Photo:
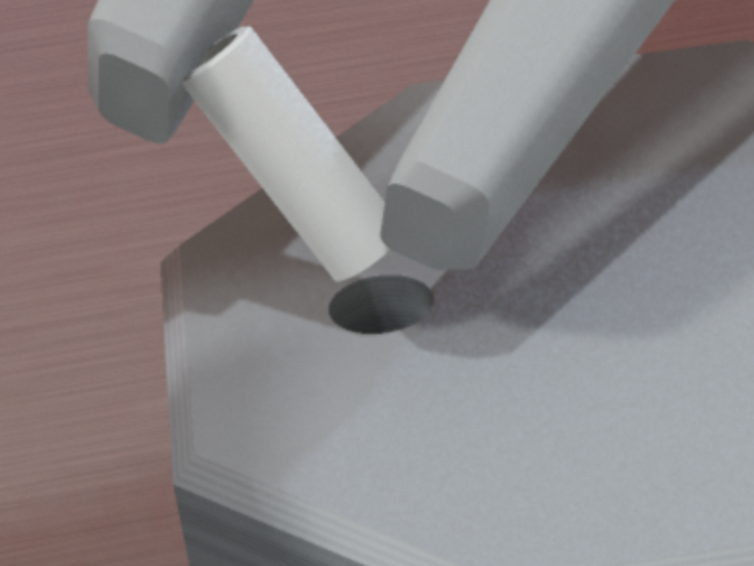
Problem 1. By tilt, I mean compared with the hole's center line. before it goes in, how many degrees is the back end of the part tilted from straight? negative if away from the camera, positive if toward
-17°

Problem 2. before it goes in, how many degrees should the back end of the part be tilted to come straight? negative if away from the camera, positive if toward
+17°

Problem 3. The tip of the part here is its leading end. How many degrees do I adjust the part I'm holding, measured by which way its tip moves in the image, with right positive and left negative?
-28°

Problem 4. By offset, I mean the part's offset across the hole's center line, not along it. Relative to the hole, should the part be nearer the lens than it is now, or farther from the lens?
Farther
